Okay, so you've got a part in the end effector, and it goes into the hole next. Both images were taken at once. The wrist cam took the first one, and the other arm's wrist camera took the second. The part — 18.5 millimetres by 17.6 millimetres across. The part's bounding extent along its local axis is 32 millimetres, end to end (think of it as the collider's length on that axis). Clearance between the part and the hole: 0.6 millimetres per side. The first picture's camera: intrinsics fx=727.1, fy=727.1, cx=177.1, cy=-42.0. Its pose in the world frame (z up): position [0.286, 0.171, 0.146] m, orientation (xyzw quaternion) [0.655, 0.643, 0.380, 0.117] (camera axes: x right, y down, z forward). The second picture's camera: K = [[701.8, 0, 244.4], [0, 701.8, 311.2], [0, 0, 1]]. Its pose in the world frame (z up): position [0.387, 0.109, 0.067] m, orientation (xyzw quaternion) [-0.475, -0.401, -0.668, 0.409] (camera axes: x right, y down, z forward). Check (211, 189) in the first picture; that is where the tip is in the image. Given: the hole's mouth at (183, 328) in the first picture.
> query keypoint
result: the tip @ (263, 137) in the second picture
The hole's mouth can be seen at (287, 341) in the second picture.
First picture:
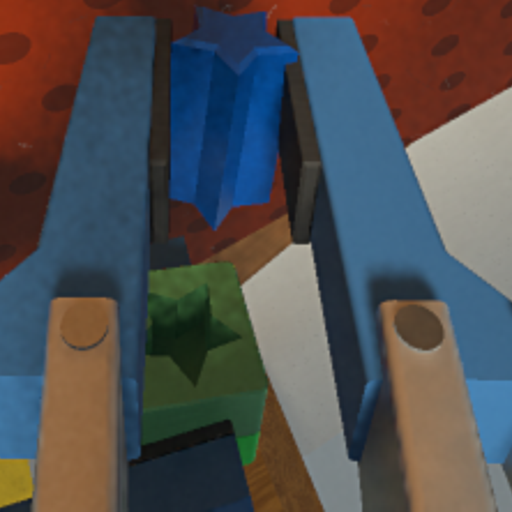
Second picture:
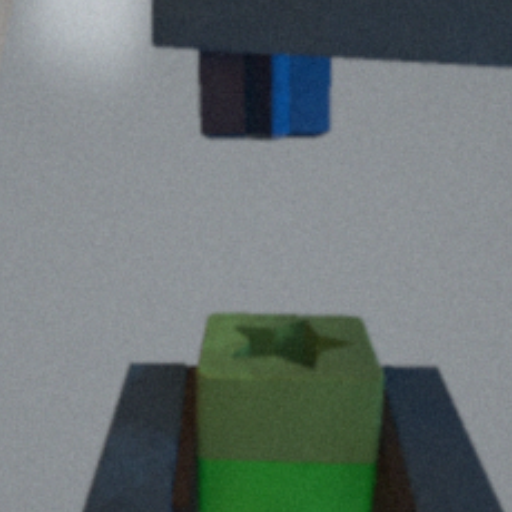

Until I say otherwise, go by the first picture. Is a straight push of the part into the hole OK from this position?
Not yet. Tilt the part's back end 2.4° left and 2.5° toward the camera, pivoting on its tip. Twist it 10.9° counterclockwise, as seen from its back end. Shift the part 2.8 mm left and 5.5 mm toward the camera. Then slide it straight in.
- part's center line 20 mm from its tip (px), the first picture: (225, 94)
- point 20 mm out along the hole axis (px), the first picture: (189, 255)
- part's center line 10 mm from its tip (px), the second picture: (262, 64)
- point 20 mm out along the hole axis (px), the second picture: (292, 214)
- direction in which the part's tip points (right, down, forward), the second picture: [0.01, 0.95, 0.30]
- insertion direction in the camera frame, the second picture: [-0.02, 0.94, 0.35]
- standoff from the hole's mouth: 30.4 mm
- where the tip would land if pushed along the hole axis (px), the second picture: (258, 331)
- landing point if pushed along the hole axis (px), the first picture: (201, 303)
